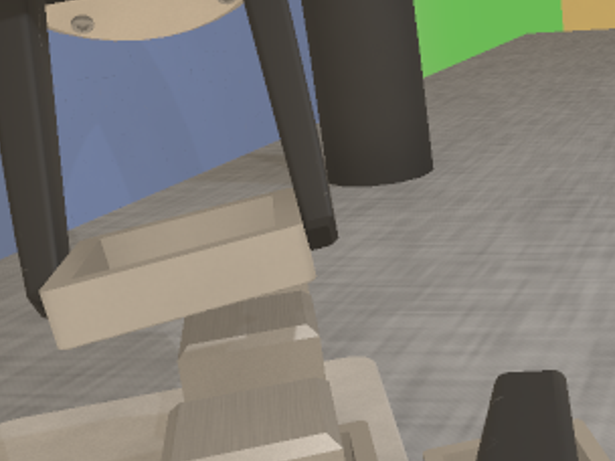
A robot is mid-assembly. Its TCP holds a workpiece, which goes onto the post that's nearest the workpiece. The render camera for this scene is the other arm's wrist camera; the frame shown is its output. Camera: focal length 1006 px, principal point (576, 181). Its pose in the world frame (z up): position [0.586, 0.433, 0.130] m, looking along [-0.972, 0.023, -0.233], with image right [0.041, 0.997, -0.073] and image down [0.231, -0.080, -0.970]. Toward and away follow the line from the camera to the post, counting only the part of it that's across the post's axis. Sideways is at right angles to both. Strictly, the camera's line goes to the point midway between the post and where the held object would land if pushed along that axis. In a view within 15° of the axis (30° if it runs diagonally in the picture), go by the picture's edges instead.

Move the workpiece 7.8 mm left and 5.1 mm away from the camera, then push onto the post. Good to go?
No. That move goes the wrong way. Tilt the workpiece's top 7° right and 4° towards the camera, pivoting on its bottom. Move the workpiece 7.8 mm right and 5.1 mm away from the camera. Then slide it straight on.

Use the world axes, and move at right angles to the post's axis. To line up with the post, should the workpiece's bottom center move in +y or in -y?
+y

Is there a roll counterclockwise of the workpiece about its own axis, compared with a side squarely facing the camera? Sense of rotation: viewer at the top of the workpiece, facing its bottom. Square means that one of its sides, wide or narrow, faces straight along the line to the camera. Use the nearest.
No

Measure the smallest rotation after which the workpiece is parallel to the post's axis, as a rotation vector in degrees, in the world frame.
[-7, 1, 0]

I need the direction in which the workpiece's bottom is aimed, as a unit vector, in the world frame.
[0.02, 0.13, -0.99]

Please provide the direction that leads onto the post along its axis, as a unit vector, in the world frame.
[0.00, 0.00, -1.00]

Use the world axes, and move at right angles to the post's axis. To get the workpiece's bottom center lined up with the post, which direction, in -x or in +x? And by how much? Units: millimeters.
7.4 mm -x

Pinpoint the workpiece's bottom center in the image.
(198, 285)

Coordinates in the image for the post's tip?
(248, 315)

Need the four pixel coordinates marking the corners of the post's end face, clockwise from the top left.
(193, 308), (300, 290), (306, 324), (187, 344)

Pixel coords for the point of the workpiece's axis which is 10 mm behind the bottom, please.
(182, 233)

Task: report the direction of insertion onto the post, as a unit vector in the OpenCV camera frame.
[0.07, 0.97, 0.23]

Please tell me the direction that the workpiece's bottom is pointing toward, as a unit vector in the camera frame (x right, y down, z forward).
[0.20, 0.96, 0.21]

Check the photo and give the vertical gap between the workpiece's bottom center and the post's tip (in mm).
9.4

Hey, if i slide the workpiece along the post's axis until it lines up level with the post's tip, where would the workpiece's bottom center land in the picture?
(206, 332)

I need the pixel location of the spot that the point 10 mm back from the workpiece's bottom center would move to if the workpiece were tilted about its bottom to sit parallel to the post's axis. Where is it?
(189, 232)
